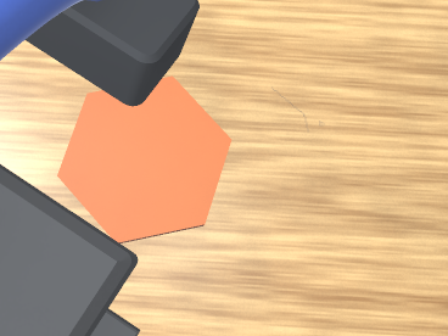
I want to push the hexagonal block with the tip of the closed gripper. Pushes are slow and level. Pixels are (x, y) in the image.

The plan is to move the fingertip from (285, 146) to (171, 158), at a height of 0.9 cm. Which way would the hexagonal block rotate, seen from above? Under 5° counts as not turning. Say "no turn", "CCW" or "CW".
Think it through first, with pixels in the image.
In the image, it goes mostly left.
The center of mass is at (145, 160).
The push's line passes through the center of mass.
Pushing left, through the center of mass, slides it with almost no turn.
Answer: no turn
